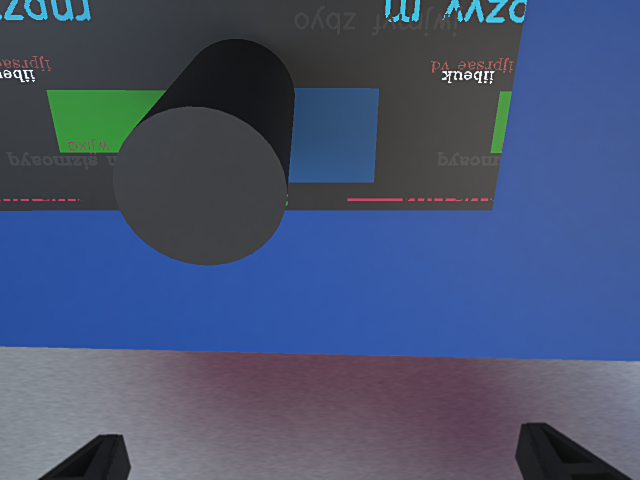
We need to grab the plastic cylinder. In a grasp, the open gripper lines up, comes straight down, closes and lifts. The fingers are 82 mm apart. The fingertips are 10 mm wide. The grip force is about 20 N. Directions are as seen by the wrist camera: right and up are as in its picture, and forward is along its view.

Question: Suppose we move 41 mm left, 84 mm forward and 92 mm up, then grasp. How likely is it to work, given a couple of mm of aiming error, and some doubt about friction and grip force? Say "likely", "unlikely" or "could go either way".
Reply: could go either way

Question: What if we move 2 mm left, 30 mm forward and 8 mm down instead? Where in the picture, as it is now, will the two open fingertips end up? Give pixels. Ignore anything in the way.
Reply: (159, 440) and (471, 431)

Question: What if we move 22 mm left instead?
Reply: (20, 448) and (411, 437)
